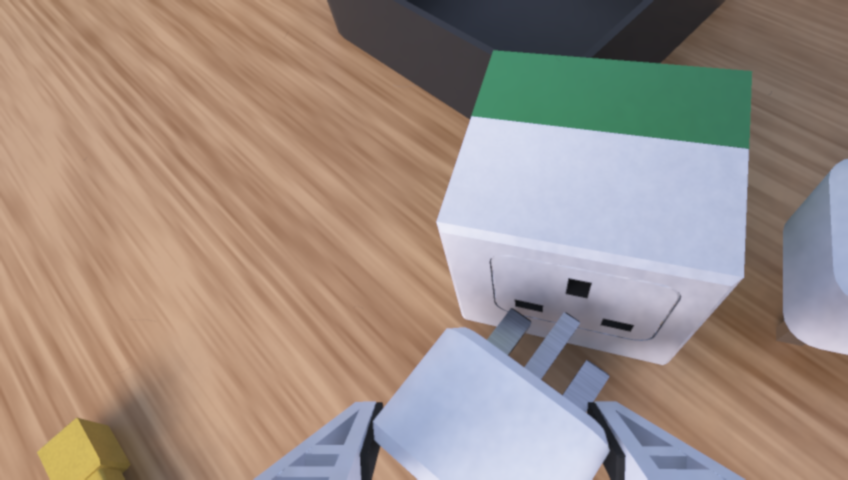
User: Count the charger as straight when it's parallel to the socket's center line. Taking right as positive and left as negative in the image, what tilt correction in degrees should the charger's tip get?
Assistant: -22.0°

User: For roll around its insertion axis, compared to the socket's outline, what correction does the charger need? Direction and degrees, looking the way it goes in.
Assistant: Counterclockwise 5.7°

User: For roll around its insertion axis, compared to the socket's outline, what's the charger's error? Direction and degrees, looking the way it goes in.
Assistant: Clockwise 5.7°

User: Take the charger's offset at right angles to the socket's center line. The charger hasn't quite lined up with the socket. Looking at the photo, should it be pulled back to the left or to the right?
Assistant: It should be pulled back to the right.
